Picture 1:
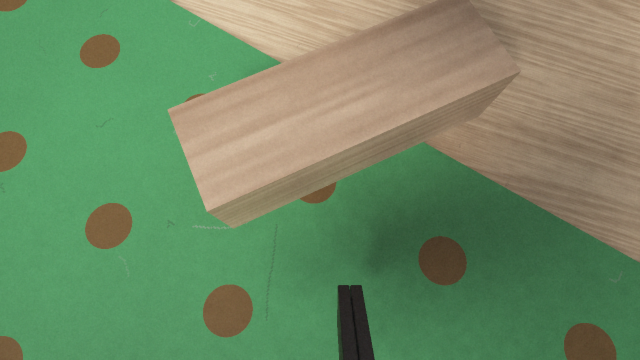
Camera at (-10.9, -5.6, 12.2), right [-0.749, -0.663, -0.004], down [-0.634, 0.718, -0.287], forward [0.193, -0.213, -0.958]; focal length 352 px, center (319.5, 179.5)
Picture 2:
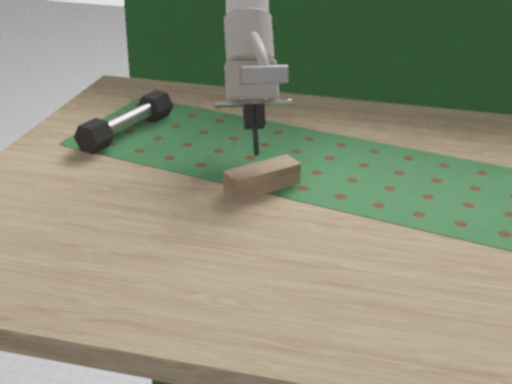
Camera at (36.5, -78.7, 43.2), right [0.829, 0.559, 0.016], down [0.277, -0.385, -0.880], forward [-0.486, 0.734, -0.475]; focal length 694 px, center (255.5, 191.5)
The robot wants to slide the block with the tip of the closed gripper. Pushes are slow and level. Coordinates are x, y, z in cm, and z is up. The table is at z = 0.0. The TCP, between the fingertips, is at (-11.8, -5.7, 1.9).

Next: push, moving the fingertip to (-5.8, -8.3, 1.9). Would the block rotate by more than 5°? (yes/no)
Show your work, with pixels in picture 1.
The push goes from (348, 303) to (258, 110).
In picture 1, it goes mostly up.
The center of mass is at (344, 113). Projected to the push's height, it's at (344, 107).
The push's line passes left of the center of mass.
Pushing up, left of the center of mass, turns it clockwise.
Answer: yes

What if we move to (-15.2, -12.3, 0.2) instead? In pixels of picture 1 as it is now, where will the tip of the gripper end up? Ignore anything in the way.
(544, 219)
